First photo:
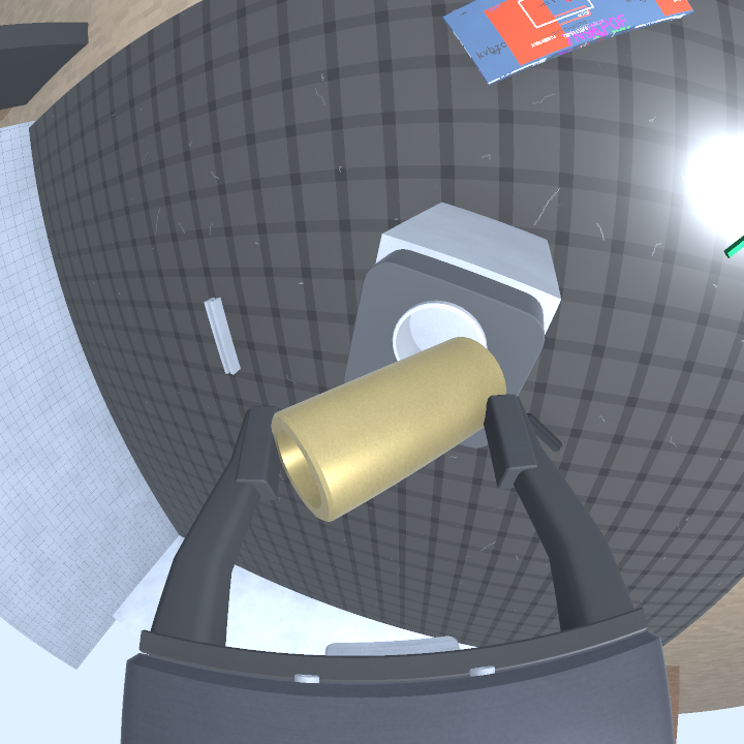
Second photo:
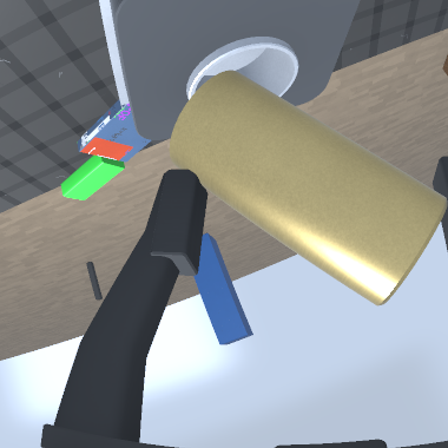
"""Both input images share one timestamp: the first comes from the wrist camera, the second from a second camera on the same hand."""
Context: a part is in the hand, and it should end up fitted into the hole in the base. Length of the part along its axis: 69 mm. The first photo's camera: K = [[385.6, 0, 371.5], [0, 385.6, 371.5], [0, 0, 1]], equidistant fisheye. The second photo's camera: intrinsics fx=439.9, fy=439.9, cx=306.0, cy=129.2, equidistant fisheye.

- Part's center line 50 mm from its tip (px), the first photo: (354, 441)
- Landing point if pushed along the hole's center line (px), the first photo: (473, 366)
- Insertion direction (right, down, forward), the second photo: [-0.40, -0.81, 0.43]
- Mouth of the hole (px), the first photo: (437, 349)
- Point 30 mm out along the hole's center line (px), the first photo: (416, 392)

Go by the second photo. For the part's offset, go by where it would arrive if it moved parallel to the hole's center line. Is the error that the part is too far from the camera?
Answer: No

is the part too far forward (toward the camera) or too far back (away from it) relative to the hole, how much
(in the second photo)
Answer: too far forward, 6 mm
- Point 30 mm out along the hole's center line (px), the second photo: (281, 165)
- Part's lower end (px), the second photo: (209, 120)
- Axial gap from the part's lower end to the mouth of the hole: 10 mm
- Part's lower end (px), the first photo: (469, 381)
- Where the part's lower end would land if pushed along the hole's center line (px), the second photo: (199, 93)

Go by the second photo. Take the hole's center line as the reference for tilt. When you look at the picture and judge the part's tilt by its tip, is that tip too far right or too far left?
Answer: The tip is too far left.

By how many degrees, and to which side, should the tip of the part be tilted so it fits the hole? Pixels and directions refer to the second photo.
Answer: 31° to the right
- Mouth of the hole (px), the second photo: (245, 85)
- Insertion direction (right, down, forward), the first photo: [0.37, -0.50, 0.78]

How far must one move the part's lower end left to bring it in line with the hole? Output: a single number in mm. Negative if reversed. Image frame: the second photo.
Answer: -14

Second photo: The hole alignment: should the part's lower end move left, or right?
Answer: Right
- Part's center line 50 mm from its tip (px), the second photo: (354, 216)

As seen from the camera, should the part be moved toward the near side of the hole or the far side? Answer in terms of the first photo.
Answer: near

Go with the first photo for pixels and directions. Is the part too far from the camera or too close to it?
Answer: Too far from the camera, by 1 mm.
